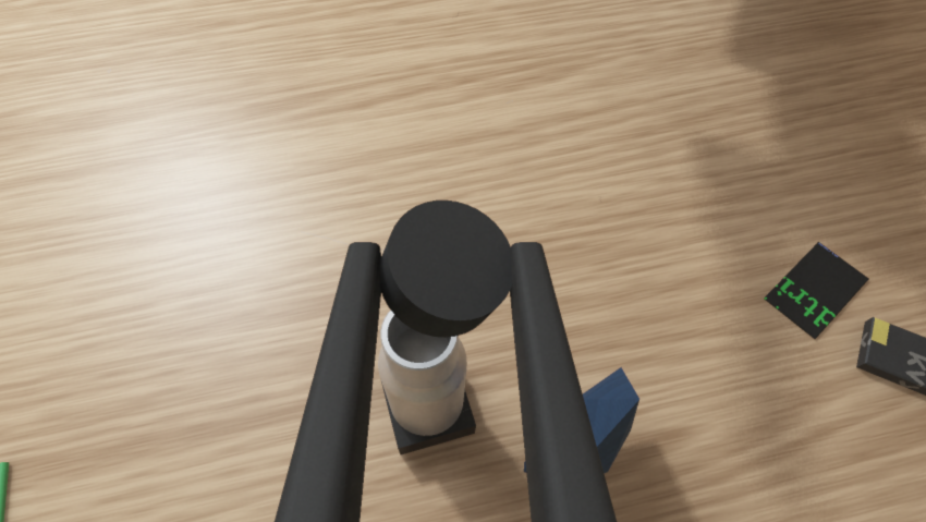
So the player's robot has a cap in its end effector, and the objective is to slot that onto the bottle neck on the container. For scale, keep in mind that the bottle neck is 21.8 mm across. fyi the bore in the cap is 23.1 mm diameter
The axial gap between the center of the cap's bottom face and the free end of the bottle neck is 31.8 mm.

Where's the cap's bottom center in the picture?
[438, 279]

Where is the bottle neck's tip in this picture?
[419, 332]

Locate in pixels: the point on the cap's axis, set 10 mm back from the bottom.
[450, 260]

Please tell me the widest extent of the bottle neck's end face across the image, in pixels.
75 px

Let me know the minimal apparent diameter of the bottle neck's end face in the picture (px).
69 px

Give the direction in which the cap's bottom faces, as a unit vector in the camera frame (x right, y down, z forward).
[-0.27, 0.37, 0.89]

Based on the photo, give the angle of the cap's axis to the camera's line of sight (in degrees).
28°

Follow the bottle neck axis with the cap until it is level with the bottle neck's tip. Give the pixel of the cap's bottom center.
[439, 331]

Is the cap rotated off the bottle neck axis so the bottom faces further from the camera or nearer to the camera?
Further

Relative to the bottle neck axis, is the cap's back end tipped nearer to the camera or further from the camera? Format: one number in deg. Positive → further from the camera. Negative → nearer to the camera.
-4

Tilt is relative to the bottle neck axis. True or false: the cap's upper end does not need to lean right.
true

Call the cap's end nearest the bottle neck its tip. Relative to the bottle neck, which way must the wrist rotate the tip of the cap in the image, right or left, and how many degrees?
Right, 16 degrees
